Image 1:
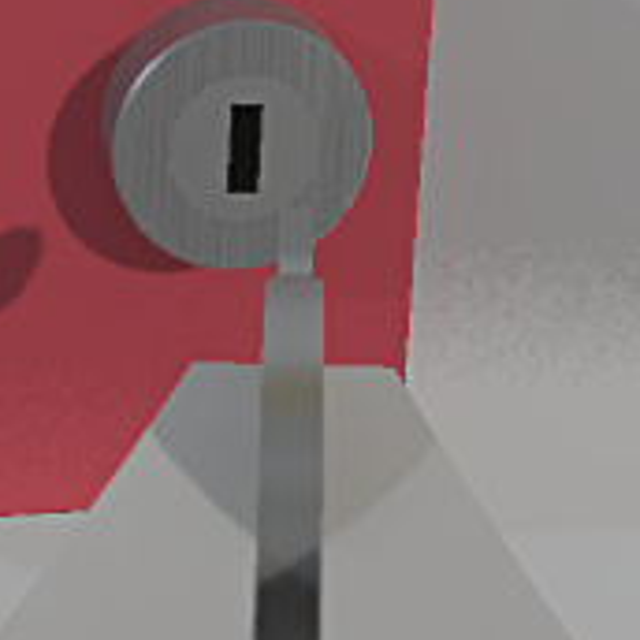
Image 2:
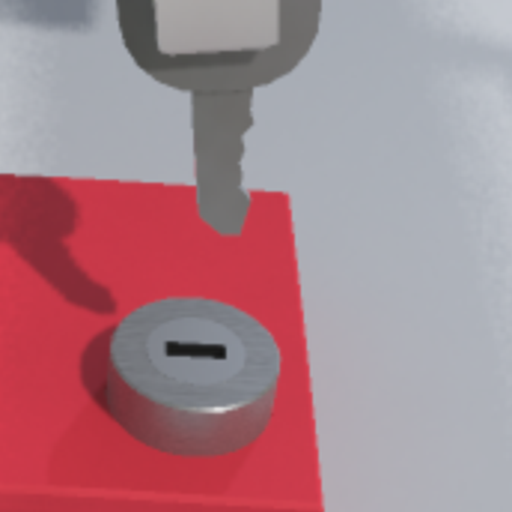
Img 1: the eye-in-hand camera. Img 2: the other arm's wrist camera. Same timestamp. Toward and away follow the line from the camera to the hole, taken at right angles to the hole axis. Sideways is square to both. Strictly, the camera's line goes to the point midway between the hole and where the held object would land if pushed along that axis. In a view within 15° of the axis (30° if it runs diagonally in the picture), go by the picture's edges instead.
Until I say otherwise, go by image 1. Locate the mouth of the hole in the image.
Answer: (244, 148)
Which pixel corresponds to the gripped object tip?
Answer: (296, 219)
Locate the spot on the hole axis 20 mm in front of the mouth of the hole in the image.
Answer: (288, 237)
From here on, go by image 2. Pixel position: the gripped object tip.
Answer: (230, 230)
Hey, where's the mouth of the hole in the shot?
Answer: (196, 350)
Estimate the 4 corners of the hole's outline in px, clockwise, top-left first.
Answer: (165, 341), (226, 345), (226, 359), (165, 355)
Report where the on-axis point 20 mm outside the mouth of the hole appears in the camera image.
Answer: (211, 239)
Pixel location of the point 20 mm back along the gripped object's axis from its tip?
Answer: (223, 89)
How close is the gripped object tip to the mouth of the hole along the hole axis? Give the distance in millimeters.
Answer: 22 mm
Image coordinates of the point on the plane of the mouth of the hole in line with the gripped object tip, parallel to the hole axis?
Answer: (212, 352)
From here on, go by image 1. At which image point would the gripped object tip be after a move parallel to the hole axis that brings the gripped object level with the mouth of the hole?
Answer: (247, 124)
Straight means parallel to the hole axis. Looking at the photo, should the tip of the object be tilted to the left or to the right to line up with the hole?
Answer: To the left.
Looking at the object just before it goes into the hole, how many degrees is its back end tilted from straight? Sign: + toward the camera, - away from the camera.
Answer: -2°
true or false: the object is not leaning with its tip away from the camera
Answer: true
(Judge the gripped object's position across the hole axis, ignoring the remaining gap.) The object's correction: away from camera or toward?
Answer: Away from the camera.
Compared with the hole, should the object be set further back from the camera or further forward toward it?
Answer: Further back
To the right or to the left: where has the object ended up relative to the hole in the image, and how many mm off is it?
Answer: To the right, 1 mm
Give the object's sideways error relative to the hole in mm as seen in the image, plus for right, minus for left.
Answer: +1 mm
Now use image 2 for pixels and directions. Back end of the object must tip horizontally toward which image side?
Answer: Right
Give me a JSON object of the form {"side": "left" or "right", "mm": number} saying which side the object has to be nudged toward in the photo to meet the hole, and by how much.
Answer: {"side": "left", "mm": 2}
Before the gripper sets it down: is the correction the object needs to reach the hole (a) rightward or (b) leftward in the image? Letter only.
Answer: b
